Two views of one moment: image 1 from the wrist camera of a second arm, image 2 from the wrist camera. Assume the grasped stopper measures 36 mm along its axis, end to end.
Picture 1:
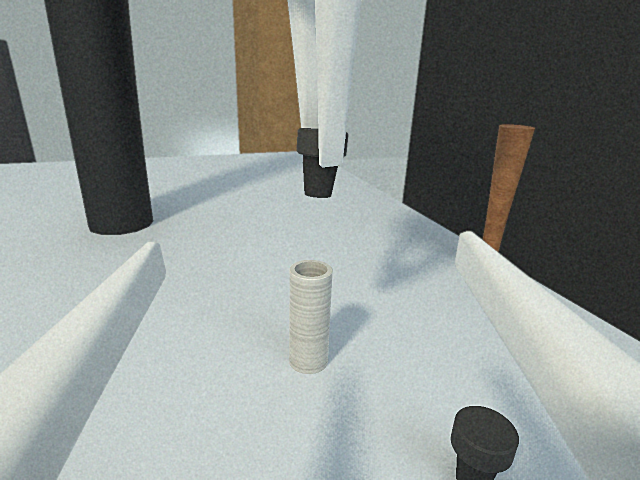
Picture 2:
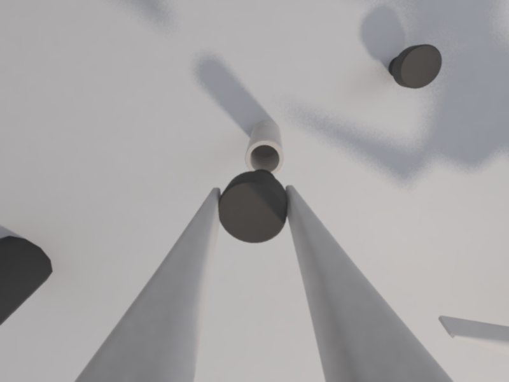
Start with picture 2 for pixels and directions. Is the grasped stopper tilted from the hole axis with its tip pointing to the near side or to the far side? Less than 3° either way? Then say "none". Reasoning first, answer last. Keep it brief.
If it were straight, the grasped stopper would be seen about 24° from end-on
It's seen about 20° from end-on
Its tail end leans 24 - 20 = 4° to the near side, so its tip points to the far side
Answer: far side
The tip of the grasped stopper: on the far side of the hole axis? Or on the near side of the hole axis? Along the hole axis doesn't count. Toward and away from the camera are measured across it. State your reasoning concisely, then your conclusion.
Picture 2: tip at (261, 183), hole at (264, 159)
Picture 1: tip at (317, 195), hole at (311, 268)
Let g be the gap along the axis, d the offset away from picture 2's camera, and s the offset to the right in picture 2
s ≈ -0.6 mm
In picture 2 it looks 12.4 mm out along the axis: 0.32 g + 0.95 d = 12.4
In picture 1 it looks 42.3 mm out along the axis: 0.89 g - 0.1 d - 0.45 s = 42.3
Solving: g = 46.9 mm, d = -2.8 mm
Answer: near side
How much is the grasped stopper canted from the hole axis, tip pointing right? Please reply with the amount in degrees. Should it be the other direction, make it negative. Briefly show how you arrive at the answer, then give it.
Tip at (261, 183)
30 mm back along its center line: (253, 207)
If it were straight, that would be at (259, 212)
The difference has a component of 6.3 px left
At about 2.42 px/mm, that's 6.3 / 2.42 = 2.6 mm
Its tail end leans asin(2.6 / 30) = 5° that way, so its tip points right
Answer: 5
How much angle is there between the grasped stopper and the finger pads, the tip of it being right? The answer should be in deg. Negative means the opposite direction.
9
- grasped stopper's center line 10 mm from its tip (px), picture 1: (319, 177)
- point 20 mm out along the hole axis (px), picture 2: (263, 169)
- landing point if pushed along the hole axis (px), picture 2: (263, 155)
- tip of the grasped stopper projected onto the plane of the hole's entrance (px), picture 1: (315, 268)
